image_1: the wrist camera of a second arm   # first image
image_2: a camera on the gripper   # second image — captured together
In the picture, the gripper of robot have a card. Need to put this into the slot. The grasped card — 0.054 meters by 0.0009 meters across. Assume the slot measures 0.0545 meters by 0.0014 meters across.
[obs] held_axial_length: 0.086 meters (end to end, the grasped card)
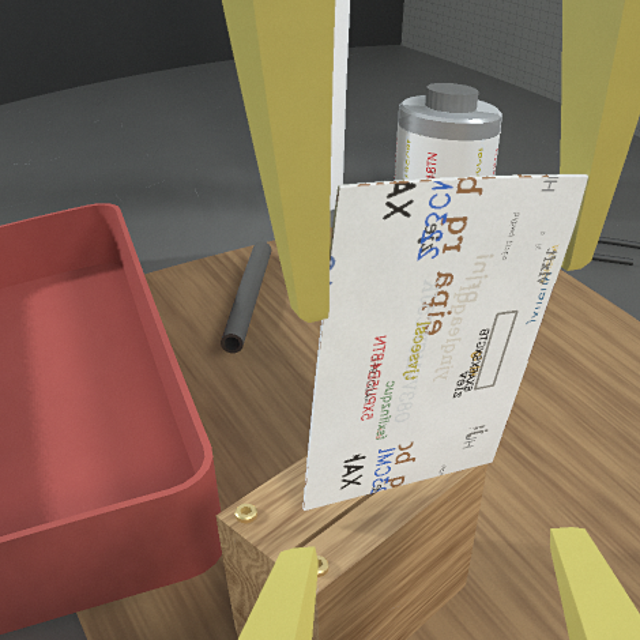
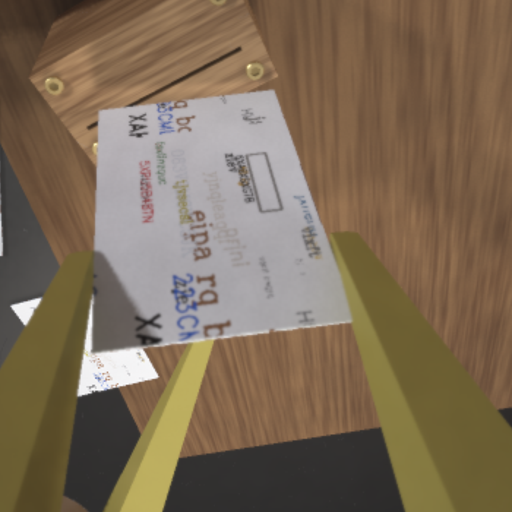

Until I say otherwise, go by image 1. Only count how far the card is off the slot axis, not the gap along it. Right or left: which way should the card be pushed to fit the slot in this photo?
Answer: It should be pushed to the left.
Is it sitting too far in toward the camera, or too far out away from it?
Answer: Too far out away from it
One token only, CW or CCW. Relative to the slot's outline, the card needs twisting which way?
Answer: CCW
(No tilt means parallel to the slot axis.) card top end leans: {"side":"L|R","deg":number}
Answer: {"side":"R","deg":6}
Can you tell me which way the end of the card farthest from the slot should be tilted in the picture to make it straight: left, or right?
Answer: Left
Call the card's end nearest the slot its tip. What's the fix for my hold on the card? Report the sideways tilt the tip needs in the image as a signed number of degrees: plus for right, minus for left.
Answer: 6°
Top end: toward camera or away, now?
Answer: toward
